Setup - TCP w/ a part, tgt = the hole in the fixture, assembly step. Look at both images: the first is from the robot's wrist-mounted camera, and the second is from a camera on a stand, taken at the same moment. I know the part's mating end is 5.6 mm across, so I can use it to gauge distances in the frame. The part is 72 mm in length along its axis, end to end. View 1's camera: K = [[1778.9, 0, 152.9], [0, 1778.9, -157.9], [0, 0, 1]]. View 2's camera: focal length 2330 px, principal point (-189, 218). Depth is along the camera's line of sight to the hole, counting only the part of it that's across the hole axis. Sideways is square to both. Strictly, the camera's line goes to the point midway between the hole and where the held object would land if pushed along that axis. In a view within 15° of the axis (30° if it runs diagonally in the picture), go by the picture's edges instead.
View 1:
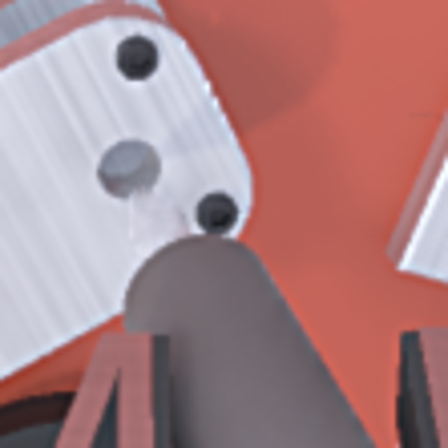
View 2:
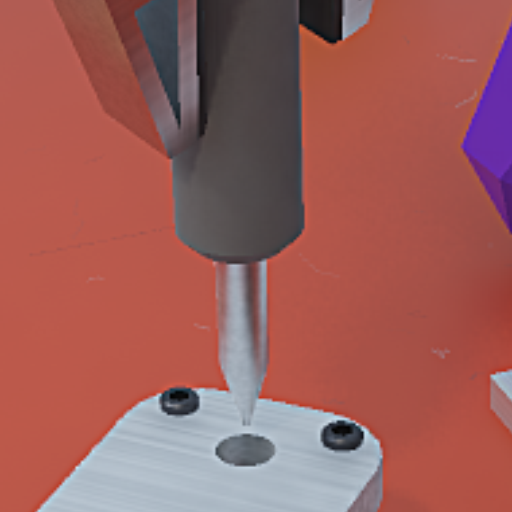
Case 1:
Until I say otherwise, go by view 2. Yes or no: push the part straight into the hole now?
Yes. It's lined up and straight, so guide it straight in.
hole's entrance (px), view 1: (129, 169)
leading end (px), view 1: (137, 187)
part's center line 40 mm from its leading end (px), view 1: (242, 389)
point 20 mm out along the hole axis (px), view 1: (174, 254)
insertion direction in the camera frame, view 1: [-0.22, -0.23, 0.95]
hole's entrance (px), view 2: (245, 450)
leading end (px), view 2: (246, 424)
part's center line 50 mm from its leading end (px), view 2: (231, 18)
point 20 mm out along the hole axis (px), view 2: (239, 298)
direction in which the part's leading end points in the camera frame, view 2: [0.11, 0.89, 0.44]
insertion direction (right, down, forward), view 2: [0.12, 0.89, 0.44]
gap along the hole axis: 4 mm
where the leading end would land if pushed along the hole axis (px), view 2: (247, 451)
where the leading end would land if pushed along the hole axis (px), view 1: (129, 172)
